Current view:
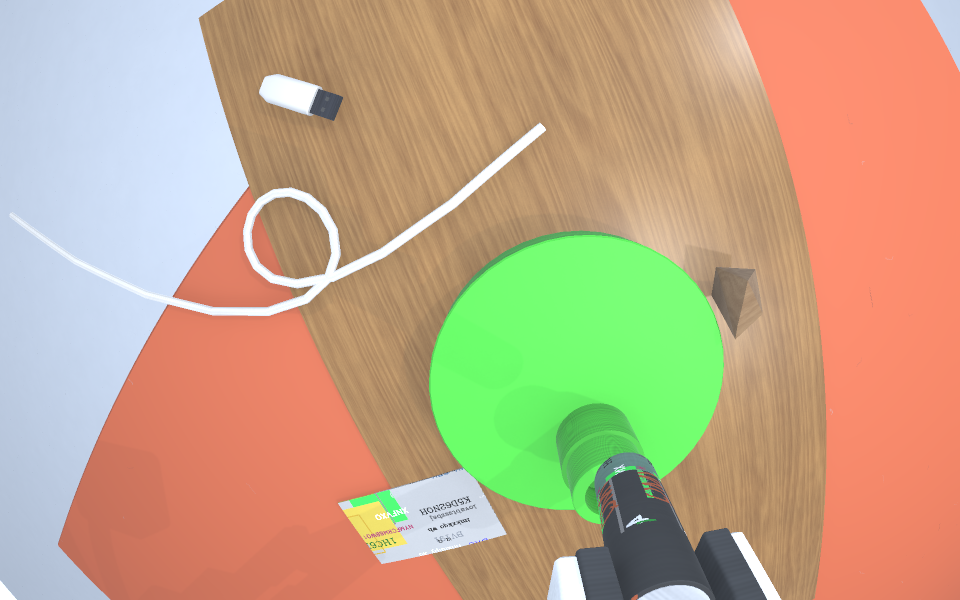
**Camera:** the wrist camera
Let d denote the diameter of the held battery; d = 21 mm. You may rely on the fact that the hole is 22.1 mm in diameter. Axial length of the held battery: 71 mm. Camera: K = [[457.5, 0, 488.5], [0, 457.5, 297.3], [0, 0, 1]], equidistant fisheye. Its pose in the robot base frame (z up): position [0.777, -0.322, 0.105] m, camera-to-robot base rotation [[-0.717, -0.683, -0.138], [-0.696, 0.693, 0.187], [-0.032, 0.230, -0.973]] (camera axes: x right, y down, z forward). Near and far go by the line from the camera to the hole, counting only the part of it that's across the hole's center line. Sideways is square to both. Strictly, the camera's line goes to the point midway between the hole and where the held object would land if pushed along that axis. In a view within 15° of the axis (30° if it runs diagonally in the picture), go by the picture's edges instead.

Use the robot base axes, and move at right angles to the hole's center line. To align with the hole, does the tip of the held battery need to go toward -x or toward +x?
-x
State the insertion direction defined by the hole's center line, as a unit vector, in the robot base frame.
[0.00, 0.00, -1.00]
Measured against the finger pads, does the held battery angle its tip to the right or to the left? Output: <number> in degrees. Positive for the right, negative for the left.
10
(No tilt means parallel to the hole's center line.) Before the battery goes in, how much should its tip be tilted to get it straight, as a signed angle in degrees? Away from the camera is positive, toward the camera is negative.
-12°
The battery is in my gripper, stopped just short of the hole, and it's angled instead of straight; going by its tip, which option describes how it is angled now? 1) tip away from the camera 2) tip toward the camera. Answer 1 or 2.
1
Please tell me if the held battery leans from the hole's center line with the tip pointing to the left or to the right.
Right
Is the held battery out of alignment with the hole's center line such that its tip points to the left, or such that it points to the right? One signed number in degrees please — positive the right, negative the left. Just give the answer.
2
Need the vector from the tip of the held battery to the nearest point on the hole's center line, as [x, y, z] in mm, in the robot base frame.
[-14.5, 12.4, 0.0]
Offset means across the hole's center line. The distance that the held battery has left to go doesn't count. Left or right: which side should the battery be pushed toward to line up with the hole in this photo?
left
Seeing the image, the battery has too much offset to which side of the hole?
The right
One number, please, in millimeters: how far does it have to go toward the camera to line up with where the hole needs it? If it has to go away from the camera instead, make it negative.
-18.2 mm
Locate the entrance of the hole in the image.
[613, 494]
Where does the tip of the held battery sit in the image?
[625, 480]
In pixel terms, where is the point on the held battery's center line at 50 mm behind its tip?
[651, 566]
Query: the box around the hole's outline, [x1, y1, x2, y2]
[584, 471, 640, 515]
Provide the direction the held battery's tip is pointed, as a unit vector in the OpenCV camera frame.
[0.14, -0.05, 0.99]
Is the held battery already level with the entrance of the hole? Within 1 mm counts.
No
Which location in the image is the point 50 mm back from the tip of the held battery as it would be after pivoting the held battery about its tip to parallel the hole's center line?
[666, 591]
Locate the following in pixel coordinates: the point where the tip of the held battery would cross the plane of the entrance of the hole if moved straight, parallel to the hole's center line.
[614, 454]
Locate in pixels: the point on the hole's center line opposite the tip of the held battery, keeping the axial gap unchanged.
[622, 522]
